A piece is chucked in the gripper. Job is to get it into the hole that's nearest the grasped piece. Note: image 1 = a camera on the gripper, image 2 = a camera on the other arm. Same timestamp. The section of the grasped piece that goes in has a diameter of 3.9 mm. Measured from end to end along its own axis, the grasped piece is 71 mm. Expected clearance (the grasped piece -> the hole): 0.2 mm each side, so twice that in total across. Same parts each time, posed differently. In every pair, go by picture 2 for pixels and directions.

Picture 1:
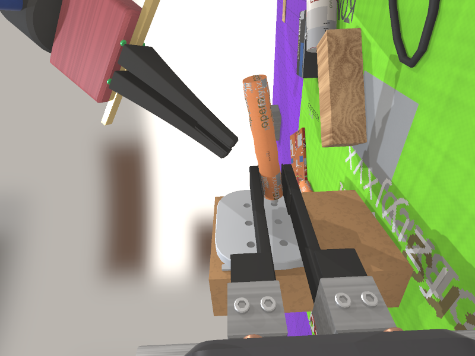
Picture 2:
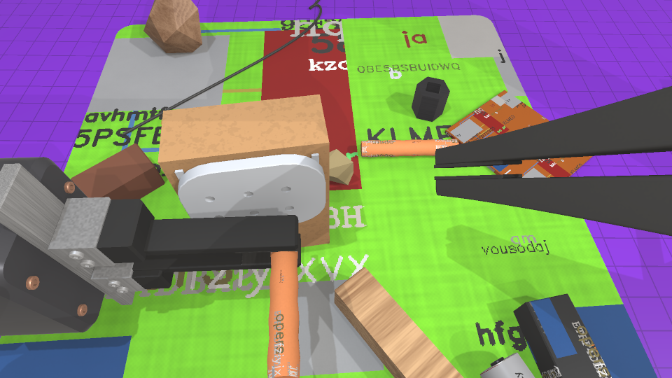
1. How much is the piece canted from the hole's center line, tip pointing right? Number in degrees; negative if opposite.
5
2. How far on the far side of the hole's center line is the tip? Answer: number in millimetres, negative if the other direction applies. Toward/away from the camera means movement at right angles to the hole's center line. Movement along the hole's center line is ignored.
0.0
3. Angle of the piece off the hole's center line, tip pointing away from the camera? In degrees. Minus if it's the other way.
9

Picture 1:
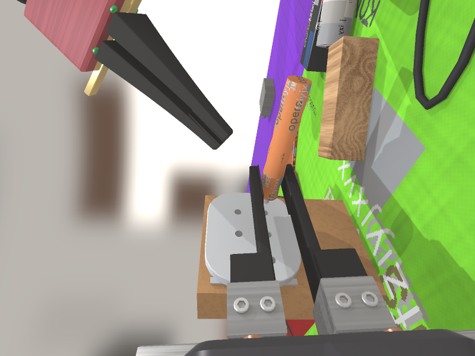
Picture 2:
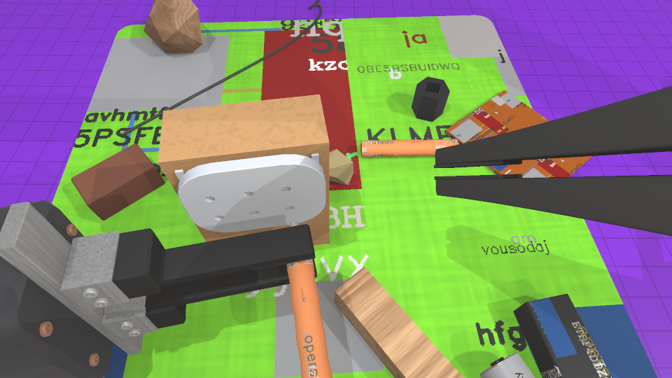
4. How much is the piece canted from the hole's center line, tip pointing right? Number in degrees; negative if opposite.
-2
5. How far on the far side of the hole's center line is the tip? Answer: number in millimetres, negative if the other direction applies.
-0.6
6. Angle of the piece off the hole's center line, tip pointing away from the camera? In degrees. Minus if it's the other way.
-4
